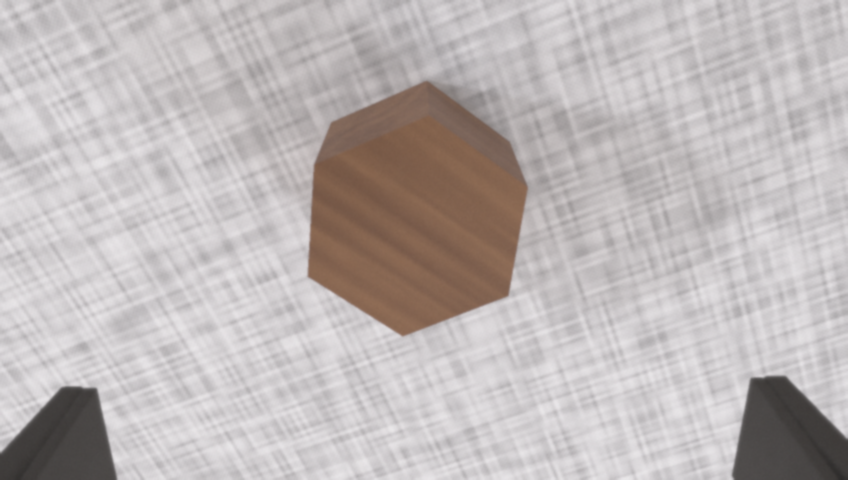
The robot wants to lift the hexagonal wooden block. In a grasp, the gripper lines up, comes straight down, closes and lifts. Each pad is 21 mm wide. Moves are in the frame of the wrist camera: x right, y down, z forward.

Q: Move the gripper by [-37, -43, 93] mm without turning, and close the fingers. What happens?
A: A finger hits the hexagonal wooden block on the way in.
